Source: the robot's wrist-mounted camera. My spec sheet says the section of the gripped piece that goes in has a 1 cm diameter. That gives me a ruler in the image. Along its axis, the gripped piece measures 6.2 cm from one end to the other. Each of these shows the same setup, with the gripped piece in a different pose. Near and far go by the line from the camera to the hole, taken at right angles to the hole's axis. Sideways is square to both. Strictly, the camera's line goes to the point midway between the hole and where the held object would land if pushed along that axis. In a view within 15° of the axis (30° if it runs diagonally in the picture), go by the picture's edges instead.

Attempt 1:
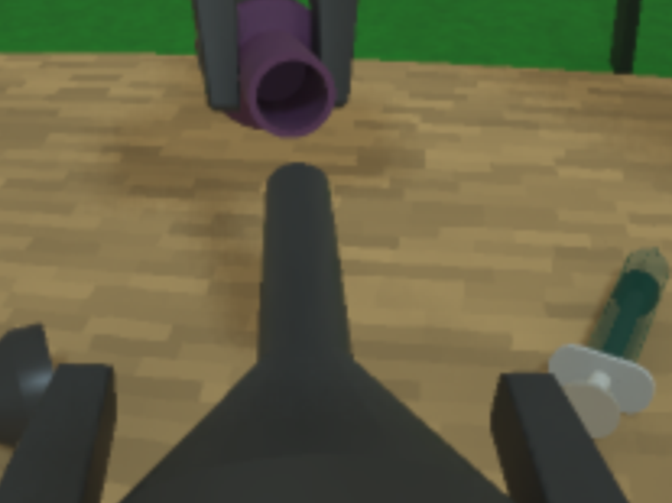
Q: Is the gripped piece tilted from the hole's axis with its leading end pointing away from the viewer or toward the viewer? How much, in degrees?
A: 14° toward

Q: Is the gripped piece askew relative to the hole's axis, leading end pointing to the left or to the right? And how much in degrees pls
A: 16° right

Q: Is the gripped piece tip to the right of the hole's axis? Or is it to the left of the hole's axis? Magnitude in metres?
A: 0.0060 m left

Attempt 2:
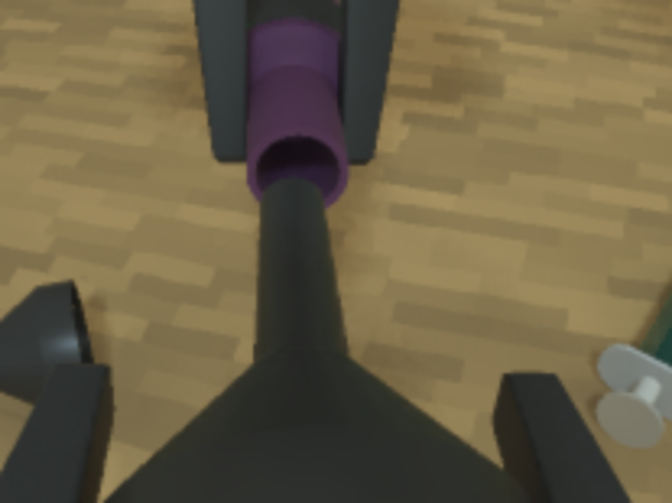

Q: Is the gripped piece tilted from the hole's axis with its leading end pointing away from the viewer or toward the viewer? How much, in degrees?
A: 4° toward

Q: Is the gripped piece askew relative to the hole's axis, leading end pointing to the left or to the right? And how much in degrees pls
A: 0°

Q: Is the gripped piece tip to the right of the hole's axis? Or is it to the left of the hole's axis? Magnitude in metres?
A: 0.0010 m left

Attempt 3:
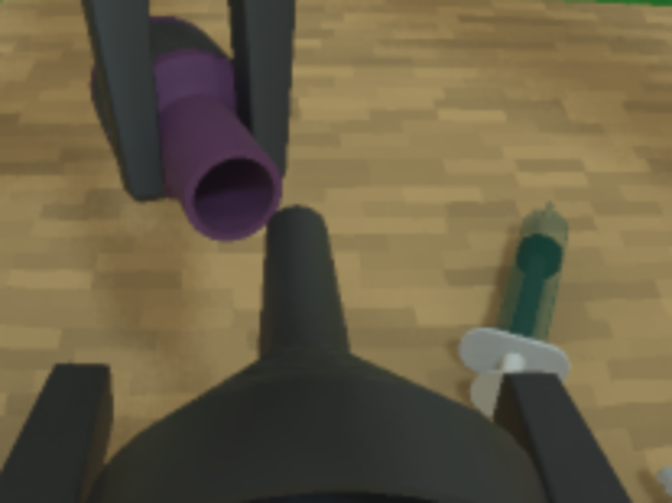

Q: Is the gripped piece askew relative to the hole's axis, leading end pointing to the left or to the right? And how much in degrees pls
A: 16° right

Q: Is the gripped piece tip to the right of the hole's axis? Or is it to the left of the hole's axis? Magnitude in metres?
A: 0.0040 m right

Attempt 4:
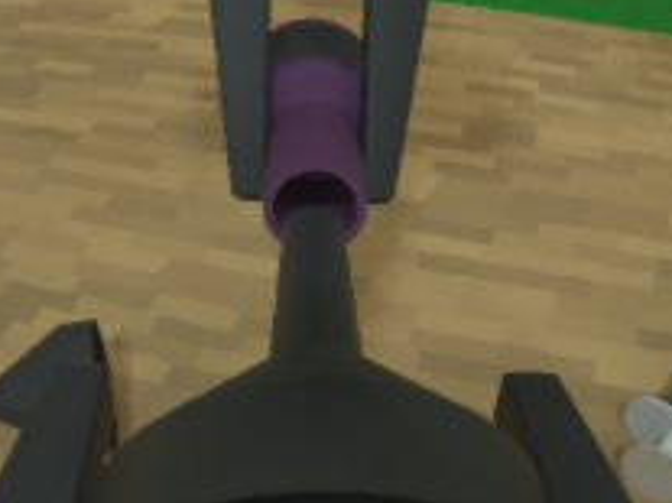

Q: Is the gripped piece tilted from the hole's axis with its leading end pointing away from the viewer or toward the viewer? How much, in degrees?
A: 0°

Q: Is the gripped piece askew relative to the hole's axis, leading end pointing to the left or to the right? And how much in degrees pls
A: 0°

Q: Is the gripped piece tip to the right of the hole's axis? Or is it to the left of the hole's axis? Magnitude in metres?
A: 0.0003 m left
